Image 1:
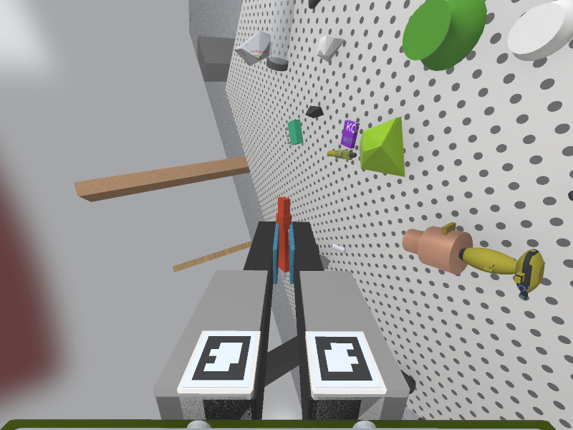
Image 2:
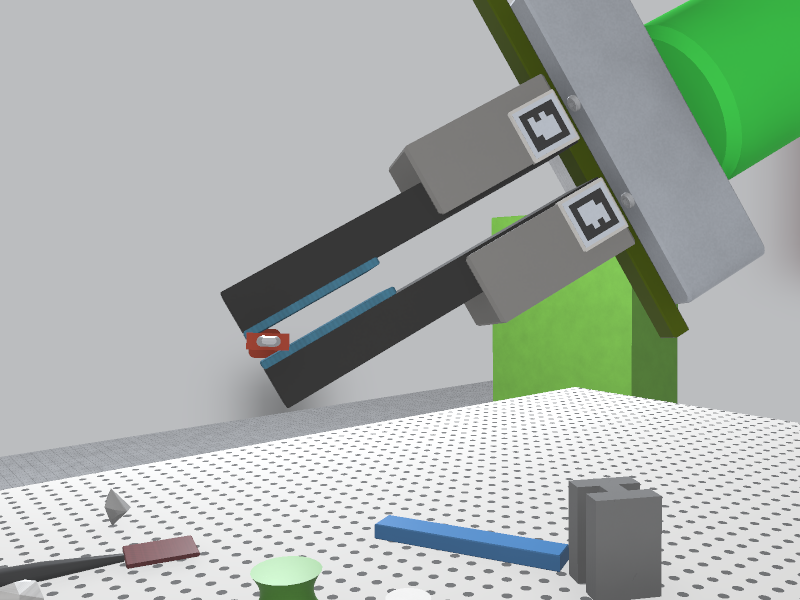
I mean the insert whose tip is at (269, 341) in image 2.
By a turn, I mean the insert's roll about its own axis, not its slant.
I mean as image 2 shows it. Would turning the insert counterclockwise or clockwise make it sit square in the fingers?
counterclockwise
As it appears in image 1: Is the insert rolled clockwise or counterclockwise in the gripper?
counterclockwise
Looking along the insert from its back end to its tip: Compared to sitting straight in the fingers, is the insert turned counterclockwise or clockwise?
counterclockwise
